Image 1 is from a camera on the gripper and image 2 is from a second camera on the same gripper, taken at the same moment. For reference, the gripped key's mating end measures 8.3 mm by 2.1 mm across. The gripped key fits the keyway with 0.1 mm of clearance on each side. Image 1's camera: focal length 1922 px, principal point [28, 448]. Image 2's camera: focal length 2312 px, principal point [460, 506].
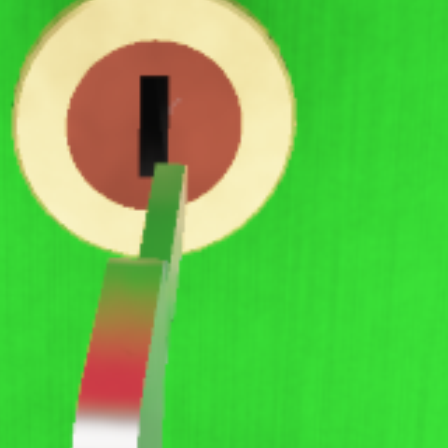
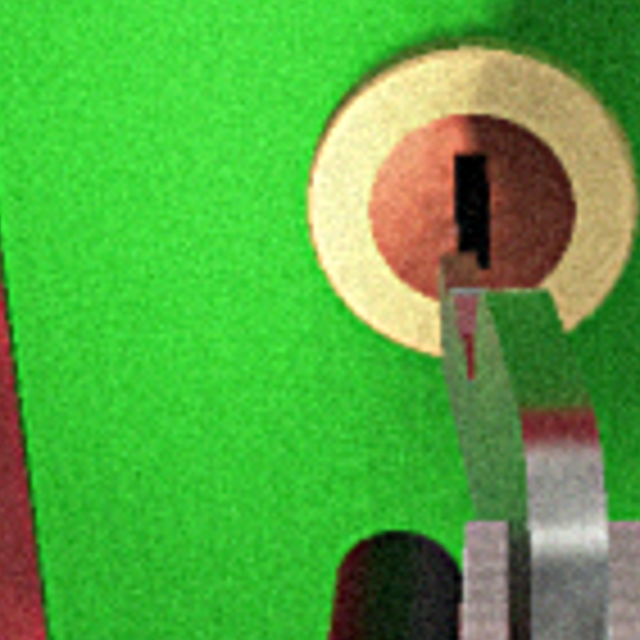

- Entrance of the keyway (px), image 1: [153, 127]
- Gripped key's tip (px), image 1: [171, 199]
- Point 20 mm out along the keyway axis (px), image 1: [164, 210]
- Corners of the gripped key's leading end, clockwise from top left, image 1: [157, 183], [186, 184], [185, 215], [156, 214]
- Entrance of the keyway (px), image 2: [472, 212]
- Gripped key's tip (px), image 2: [455, 290]
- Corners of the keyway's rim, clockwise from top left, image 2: [453, 153], [488, 153], [489, 269], [455, 270]
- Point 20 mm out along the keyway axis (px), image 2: [466, 341]
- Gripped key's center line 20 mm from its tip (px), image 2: [486, 411]
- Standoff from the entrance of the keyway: 15 mm
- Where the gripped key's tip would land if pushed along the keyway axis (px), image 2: [460, 199]
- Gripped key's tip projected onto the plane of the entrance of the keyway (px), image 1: [163, 138]
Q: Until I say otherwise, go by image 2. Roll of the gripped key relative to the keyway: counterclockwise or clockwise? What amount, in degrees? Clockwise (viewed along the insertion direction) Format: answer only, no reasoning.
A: 1 degree clockwise
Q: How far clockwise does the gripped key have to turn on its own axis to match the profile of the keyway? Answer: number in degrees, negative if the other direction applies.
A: -1
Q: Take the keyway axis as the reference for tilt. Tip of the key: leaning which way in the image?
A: Left
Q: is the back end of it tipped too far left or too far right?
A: right
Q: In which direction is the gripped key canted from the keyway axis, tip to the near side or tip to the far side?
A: Far side
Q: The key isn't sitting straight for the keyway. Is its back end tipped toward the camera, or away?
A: Toward
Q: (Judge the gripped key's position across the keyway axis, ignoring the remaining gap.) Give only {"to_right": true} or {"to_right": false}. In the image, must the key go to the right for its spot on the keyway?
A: {"to_right": true}
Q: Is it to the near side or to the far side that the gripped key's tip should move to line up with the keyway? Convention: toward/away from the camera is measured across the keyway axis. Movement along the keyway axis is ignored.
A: Far side
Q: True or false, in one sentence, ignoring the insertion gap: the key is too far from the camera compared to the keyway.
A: False, it is not too far from the camera.
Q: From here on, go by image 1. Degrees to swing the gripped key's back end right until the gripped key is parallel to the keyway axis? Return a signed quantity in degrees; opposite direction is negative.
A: 7
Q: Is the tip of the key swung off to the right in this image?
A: Yes.
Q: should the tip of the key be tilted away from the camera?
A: yes
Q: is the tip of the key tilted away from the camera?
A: no
